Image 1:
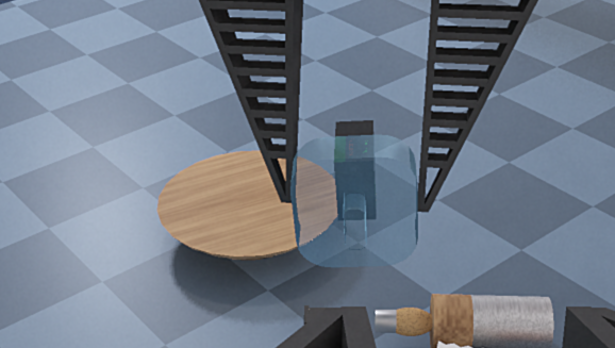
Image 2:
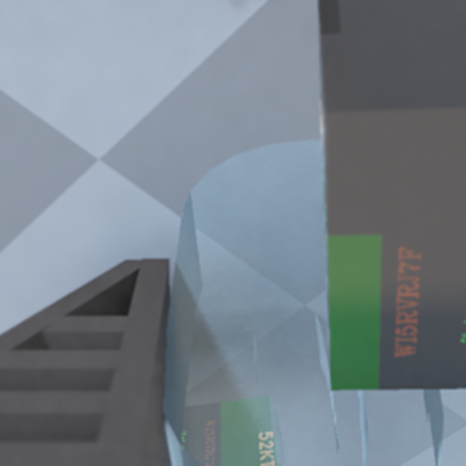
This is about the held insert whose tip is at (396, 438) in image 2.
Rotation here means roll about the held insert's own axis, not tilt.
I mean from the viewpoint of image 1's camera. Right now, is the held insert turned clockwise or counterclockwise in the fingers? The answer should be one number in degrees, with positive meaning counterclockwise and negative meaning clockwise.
4
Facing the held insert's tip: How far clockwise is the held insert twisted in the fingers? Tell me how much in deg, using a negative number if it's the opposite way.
-4
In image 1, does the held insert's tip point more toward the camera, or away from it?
toward
